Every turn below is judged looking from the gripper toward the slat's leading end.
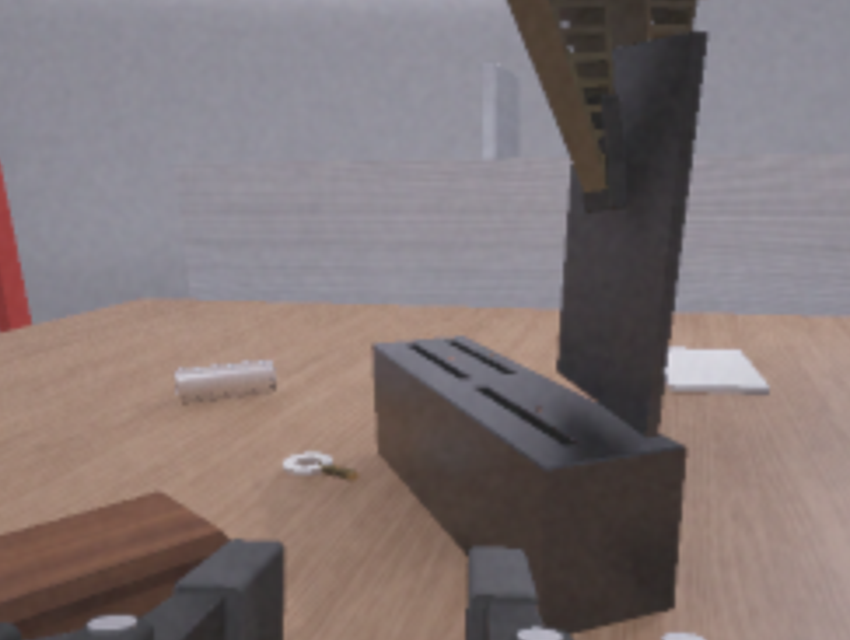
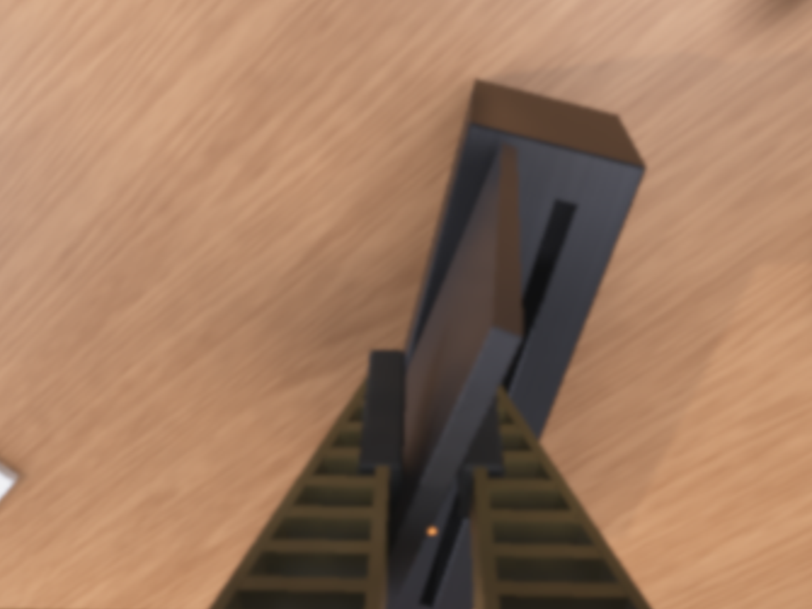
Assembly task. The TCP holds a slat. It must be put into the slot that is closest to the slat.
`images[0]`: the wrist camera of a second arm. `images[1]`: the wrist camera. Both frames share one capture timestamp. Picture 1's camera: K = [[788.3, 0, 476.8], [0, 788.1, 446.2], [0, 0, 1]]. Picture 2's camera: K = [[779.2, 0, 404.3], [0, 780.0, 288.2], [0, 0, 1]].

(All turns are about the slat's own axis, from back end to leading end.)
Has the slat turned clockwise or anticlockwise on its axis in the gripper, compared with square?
clockwise
